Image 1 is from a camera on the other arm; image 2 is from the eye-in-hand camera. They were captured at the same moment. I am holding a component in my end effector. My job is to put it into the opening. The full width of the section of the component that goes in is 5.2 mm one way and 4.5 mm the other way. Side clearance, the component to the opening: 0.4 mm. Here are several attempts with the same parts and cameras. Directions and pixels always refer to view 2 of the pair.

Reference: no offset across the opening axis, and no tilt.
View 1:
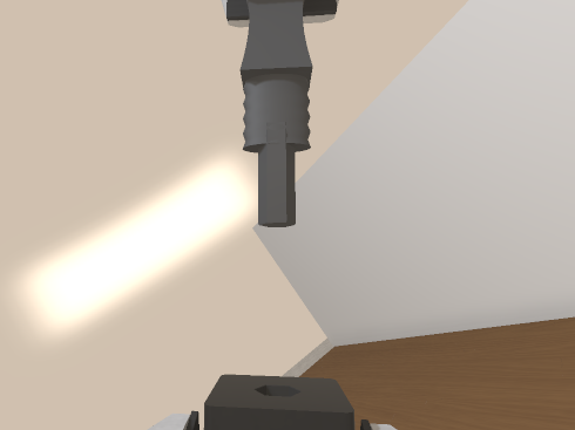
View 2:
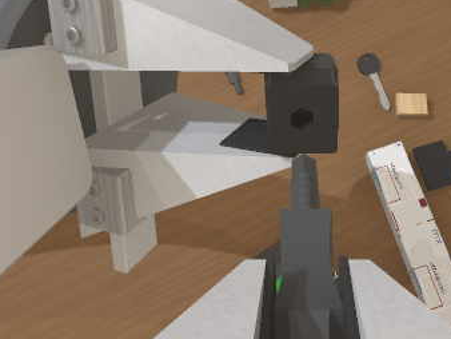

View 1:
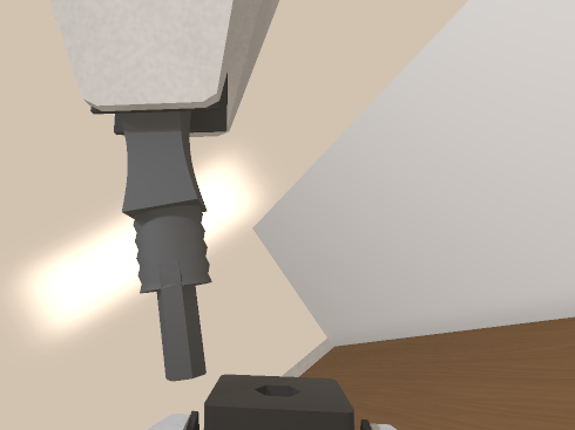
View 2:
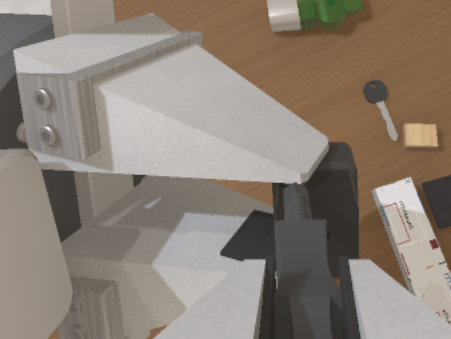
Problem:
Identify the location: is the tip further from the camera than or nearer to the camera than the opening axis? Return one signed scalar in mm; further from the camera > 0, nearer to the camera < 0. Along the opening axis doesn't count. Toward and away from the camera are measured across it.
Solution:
-11.2
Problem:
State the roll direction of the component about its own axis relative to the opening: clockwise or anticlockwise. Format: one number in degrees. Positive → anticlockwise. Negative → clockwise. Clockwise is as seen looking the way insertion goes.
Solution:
0.0
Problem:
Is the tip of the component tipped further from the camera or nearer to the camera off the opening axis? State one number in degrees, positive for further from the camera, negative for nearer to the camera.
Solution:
9.5

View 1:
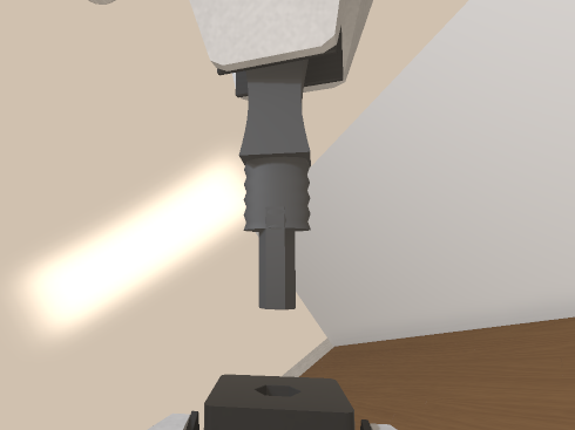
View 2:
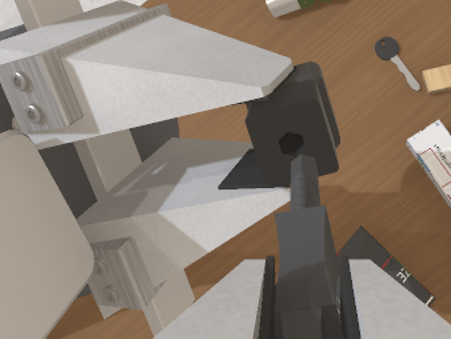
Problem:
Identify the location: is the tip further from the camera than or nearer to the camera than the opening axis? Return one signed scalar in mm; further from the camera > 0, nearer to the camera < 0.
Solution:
-0.7
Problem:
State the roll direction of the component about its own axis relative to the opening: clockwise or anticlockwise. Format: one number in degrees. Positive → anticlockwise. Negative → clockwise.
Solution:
-4.9
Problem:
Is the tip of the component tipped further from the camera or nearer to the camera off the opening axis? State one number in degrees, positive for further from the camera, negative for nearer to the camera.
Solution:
0.0

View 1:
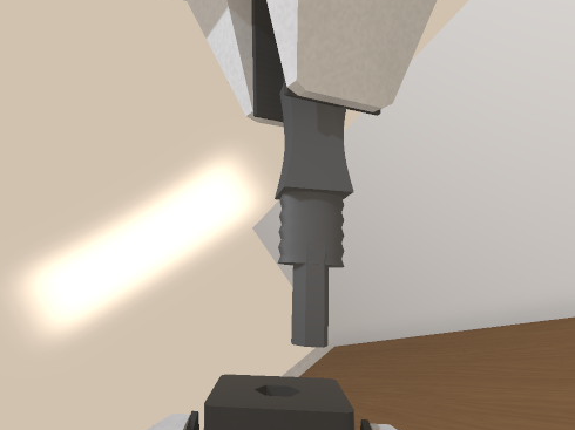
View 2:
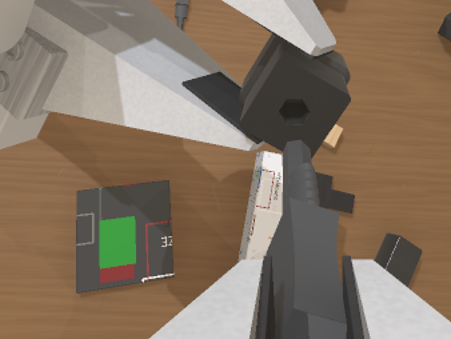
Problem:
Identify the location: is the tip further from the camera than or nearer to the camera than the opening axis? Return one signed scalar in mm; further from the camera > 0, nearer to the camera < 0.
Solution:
5.3
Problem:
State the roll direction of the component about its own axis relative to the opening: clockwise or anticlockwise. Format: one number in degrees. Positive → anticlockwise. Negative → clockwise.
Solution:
11.2
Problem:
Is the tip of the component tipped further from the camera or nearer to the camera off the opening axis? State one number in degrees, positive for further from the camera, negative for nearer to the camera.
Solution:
-3.5

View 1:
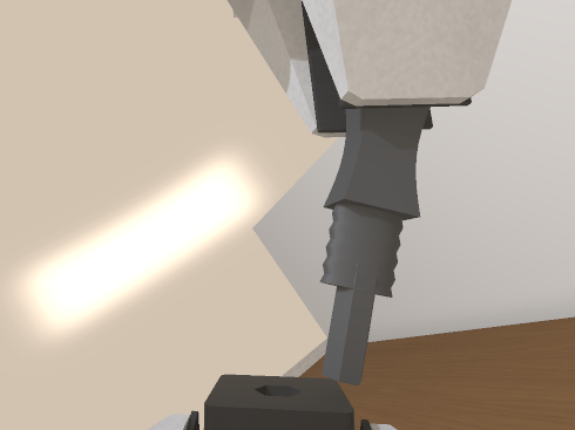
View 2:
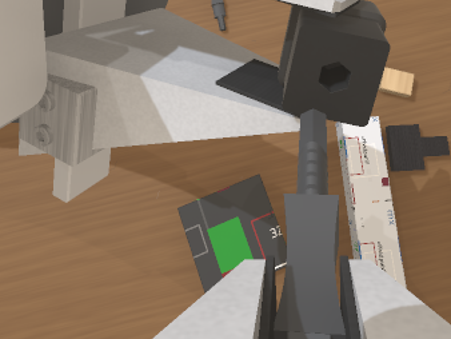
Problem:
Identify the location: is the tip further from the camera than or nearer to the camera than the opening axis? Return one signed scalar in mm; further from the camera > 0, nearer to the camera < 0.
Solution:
6.8
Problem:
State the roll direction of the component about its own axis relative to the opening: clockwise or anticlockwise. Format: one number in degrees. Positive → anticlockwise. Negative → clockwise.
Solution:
14.0
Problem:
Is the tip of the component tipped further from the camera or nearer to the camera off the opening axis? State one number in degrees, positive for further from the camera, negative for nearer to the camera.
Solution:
-10.9
